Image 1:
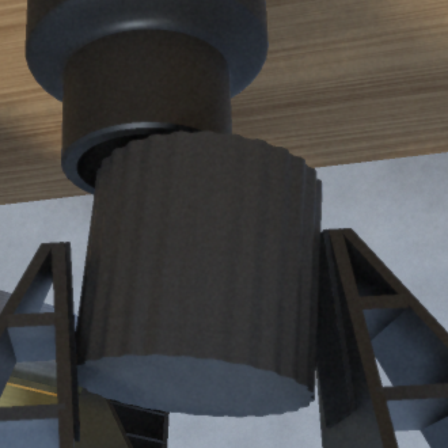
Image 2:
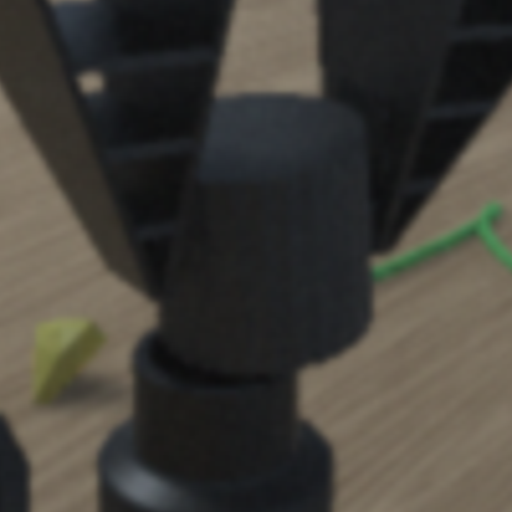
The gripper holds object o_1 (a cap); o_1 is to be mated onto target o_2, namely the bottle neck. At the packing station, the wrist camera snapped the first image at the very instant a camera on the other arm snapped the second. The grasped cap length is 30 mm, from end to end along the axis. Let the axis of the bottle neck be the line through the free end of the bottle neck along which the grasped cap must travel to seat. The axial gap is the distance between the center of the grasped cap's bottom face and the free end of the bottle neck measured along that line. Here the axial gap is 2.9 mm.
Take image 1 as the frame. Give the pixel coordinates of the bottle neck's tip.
[146, 168]
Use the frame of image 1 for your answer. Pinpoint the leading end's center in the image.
[207, 187]
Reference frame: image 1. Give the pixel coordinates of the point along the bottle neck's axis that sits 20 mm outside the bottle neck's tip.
[148, 299]
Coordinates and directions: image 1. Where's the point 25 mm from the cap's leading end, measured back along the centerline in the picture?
[193, 354]
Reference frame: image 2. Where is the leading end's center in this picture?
[266, 318]
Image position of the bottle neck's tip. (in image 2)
[216, 349]
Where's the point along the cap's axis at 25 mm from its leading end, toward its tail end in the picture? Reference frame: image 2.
[253, 164]
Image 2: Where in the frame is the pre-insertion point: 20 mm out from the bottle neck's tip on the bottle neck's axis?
[217, 223]
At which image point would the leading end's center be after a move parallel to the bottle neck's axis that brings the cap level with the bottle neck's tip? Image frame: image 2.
[265, 335]
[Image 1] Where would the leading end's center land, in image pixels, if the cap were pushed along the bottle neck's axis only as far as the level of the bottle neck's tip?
[206, 169]
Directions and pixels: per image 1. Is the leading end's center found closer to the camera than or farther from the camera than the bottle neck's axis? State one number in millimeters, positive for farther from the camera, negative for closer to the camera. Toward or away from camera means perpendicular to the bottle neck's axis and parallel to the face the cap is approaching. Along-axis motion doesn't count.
+1
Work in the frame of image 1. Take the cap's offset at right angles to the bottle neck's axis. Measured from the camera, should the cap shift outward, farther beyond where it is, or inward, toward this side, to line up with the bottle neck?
Inward
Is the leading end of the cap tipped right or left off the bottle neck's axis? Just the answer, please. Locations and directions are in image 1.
Right
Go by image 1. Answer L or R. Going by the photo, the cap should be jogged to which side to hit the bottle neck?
L
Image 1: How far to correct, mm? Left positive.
9 mm
